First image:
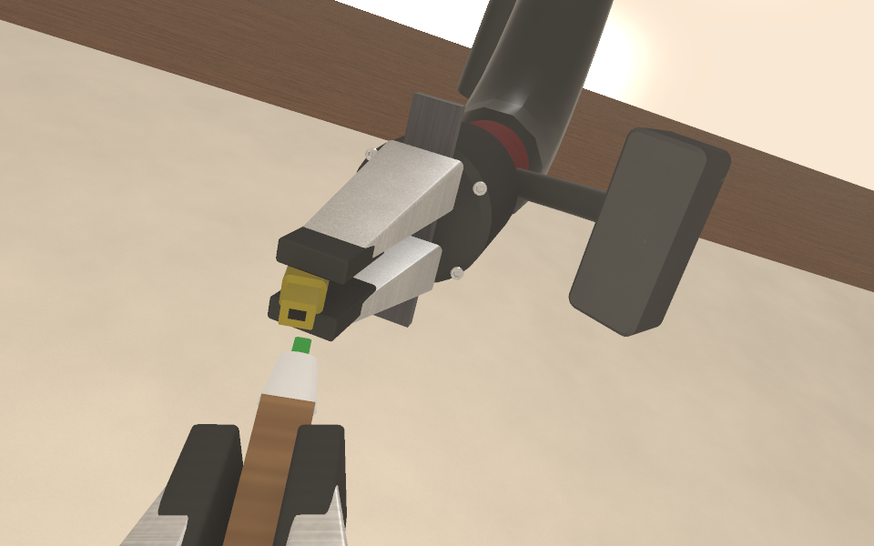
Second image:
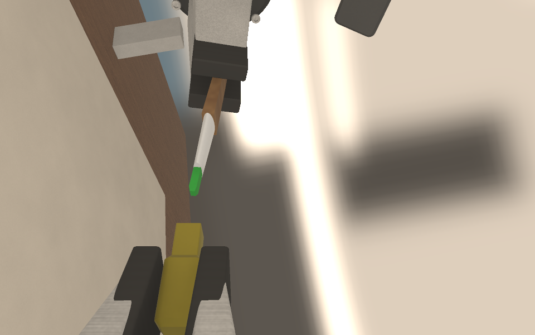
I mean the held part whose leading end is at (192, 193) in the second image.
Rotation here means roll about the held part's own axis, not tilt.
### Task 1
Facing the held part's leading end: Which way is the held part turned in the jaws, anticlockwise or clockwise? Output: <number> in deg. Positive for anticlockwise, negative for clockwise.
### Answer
11
